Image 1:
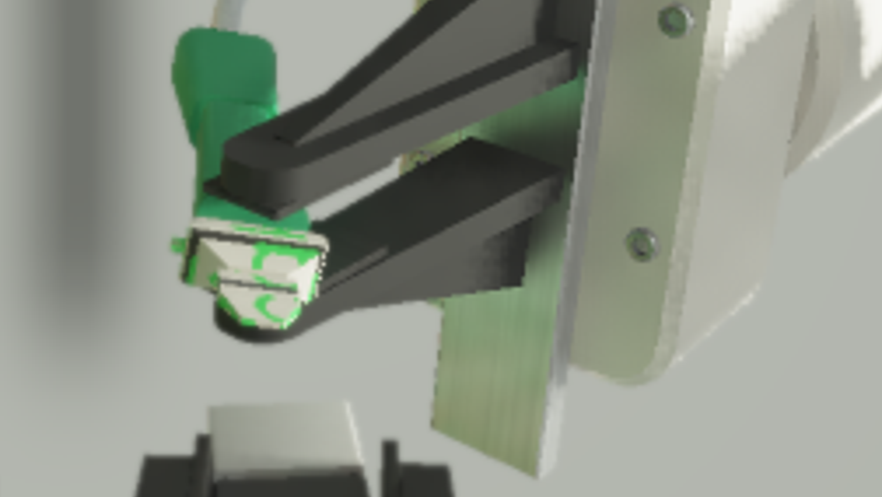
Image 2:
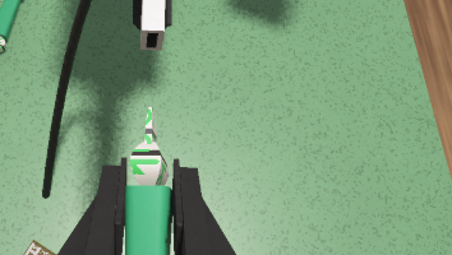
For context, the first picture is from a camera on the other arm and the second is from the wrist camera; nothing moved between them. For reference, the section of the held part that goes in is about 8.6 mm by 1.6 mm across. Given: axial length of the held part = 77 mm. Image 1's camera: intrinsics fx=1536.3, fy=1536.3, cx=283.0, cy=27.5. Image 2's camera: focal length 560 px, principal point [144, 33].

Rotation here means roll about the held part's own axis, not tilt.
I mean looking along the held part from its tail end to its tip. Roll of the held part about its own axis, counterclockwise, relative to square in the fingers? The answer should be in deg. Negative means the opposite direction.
8
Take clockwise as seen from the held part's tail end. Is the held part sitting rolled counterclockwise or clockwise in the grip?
Counterclockwise
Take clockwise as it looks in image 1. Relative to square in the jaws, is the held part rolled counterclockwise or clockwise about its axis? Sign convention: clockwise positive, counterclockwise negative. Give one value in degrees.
8
